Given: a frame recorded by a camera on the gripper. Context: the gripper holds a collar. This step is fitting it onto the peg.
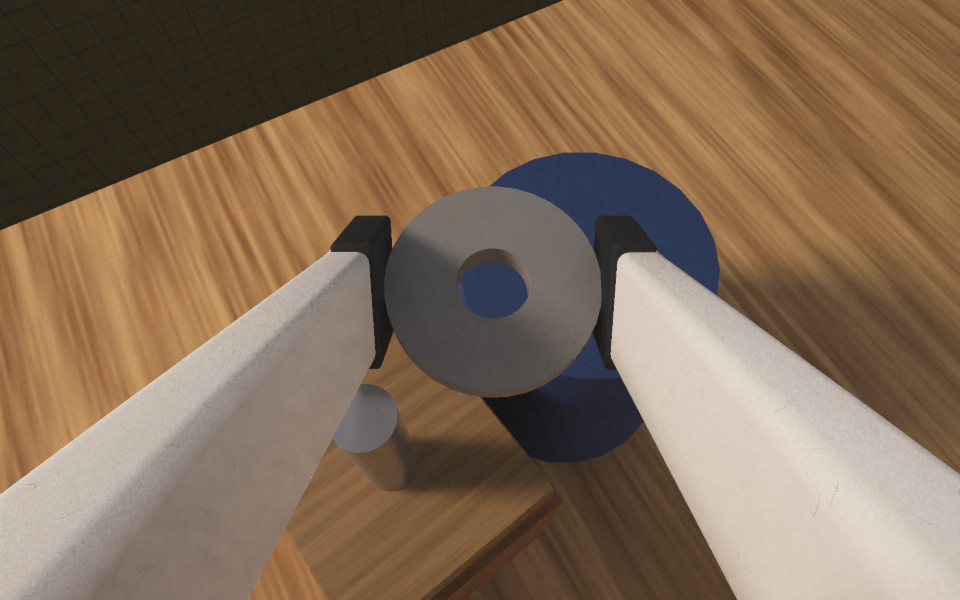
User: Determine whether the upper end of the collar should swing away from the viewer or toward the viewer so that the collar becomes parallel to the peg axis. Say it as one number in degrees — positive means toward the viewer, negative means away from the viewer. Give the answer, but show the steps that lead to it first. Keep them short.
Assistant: Leading end at (492, 294)
10 mm back along its center line: (493, 275)
If it were straight, that would be at (492, 269)
The difference has a component of 6.3 px toward the viewer
At about 5.09 px/mm, that's 6.3 / 5.09 = 1.2 mm
Its upper end leans asin(1.2 / 10) = 7° that way, so its leading end points away from the viewer
So: -7
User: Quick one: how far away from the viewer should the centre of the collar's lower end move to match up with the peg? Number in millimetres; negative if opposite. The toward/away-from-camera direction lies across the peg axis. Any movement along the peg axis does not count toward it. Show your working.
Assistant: Leading end at (492, 294), peg at (362, 417)
Gap along the axis ≈ 6.3 mm
Pushed straight on, it lands at (492, 308)
Its miss has a component of 72.8 px away from the viewer
Scale that way ≈ 4.93 px/mm
Offset = 72.8 / 4.93 = 14.8 mm
So: -14.8
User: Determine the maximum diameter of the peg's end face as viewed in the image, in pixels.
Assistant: 73 px
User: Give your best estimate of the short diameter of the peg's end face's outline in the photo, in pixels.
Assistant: 66 px
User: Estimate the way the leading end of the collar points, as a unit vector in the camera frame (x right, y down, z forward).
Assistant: [-0.01, 0.34, 0.94]
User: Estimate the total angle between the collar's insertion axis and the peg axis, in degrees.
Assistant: 7°
